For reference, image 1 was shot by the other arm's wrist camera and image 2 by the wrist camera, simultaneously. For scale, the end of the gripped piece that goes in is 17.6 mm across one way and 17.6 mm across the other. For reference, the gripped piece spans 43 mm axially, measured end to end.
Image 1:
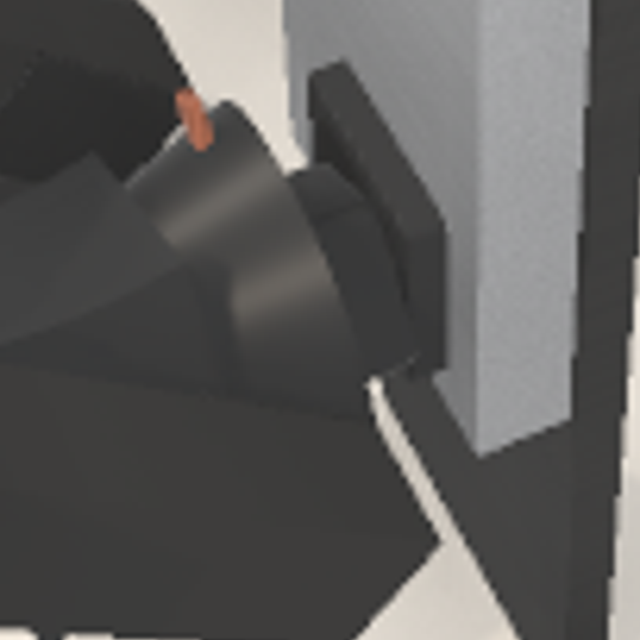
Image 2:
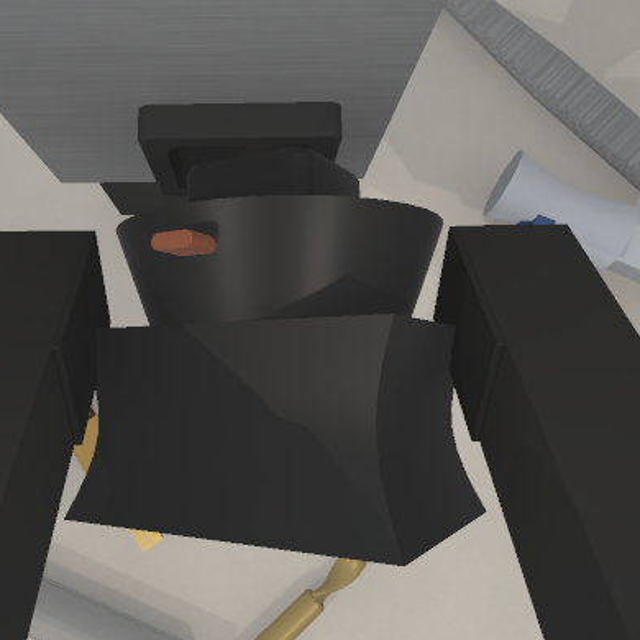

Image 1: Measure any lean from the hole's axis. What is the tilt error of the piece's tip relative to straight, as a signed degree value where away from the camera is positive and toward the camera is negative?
-2°
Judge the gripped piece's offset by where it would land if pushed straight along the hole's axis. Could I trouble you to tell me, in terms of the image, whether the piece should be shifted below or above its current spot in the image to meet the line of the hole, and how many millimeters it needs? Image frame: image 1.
Above, 3.2 mm
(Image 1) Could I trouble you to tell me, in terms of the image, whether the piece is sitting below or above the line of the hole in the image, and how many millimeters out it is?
Below, 3.2 mm
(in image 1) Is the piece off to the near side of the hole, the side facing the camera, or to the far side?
near
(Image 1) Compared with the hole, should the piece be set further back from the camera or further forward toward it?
Further back
